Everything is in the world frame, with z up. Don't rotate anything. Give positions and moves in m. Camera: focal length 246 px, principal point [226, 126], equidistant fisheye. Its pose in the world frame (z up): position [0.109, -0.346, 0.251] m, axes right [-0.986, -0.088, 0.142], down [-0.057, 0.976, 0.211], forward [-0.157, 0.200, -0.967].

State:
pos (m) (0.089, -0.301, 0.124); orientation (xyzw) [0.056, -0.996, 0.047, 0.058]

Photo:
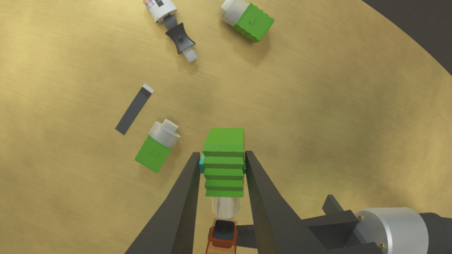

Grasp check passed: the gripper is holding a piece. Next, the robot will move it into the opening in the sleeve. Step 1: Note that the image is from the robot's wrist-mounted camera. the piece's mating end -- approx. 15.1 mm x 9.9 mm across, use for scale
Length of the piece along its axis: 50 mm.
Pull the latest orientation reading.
[0.056, -0.996, 0.047, 0.058]
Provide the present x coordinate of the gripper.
0.089 m
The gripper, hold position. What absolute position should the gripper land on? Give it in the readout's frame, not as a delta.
(0.089, -0.301, 0.124)
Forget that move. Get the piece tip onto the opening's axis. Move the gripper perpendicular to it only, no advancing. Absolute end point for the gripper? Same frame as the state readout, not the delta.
(0.091, -0.300, 0.133)
